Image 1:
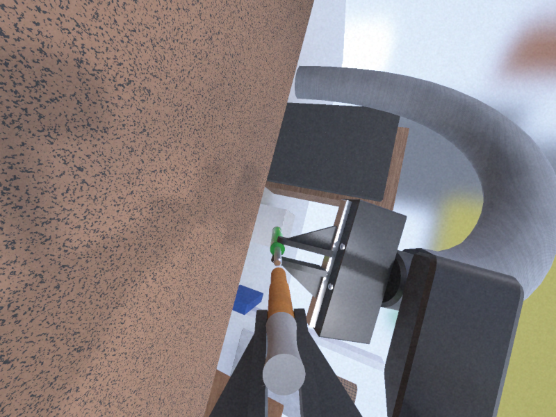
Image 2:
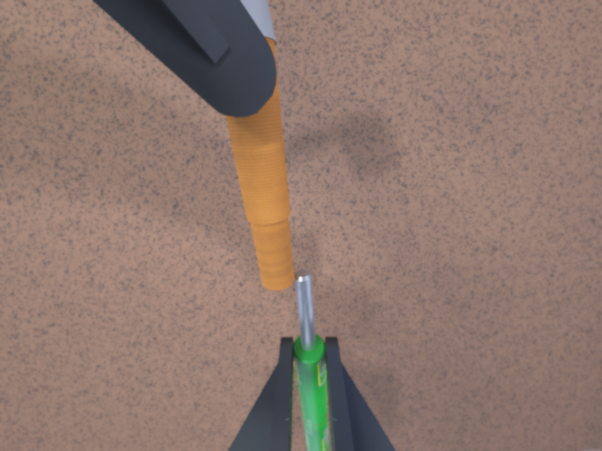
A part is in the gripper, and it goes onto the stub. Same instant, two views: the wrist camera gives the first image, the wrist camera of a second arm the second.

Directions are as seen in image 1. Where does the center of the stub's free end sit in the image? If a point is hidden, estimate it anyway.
(277, 262)
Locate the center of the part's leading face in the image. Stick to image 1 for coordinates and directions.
(278, 274)
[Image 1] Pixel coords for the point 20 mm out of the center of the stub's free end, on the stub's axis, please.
(278, 274)
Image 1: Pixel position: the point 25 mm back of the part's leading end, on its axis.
(279, 292)
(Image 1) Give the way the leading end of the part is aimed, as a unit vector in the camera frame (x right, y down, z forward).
[-0.02, -0.03, 1.00]
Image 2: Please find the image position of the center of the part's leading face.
(278, 279)
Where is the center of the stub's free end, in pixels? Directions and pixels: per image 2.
(302, 273)
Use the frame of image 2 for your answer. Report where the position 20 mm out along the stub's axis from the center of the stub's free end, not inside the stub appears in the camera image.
(297, 212)
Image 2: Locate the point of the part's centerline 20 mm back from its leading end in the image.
(269, 218)
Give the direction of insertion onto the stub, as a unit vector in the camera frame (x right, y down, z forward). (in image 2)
[0.07, 0.88, 0.47]
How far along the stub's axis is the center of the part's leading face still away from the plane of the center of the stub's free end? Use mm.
0.2 mm
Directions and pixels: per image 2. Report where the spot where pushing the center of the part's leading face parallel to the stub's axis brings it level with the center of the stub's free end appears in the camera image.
(278, 279)
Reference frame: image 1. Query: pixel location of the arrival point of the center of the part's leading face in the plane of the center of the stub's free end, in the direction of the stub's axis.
(278, 274)
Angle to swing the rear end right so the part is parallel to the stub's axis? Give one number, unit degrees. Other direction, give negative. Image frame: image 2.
0
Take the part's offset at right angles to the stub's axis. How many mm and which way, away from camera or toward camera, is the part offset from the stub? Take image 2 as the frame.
1.5 mm toward the camera.
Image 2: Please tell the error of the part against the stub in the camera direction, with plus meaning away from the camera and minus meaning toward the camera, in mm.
-1.5 mm
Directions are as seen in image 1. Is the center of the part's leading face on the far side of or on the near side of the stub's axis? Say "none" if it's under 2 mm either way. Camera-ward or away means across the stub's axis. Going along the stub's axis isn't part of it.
far side
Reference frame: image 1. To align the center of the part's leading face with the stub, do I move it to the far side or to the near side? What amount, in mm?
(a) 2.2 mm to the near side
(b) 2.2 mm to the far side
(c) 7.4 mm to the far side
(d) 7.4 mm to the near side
d
